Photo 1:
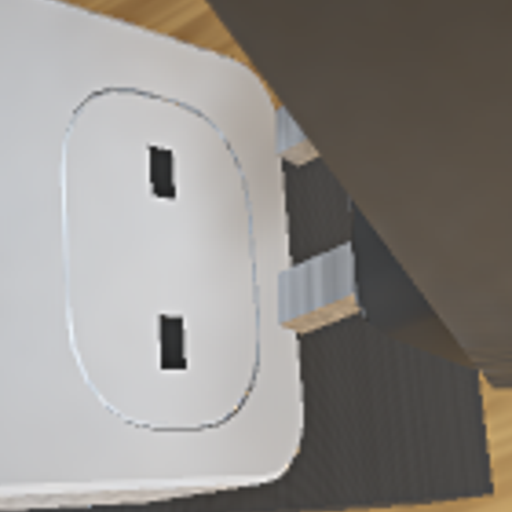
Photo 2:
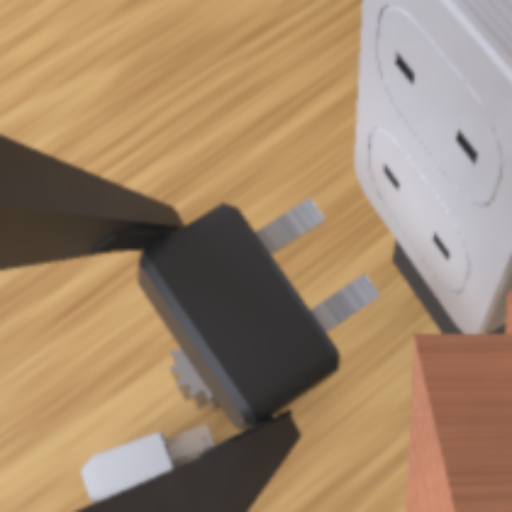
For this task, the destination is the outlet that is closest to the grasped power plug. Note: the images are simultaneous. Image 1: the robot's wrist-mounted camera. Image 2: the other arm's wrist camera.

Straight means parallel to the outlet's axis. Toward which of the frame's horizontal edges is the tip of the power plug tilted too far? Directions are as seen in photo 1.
Toward the bottom edge
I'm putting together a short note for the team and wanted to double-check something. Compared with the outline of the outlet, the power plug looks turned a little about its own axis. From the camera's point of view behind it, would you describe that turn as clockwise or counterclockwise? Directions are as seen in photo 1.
Clockwise
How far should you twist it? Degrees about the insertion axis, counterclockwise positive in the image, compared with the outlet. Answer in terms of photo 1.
+13
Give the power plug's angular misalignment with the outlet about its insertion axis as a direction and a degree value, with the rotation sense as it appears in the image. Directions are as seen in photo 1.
clockwise 13 deg
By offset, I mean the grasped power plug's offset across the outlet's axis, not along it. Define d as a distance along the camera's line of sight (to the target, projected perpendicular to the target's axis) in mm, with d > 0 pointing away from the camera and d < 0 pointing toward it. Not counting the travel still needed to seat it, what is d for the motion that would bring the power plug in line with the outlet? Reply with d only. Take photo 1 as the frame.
1.6
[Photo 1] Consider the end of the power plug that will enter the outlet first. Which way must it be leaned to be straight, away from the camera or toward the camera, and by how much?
Toward the camera, 2°
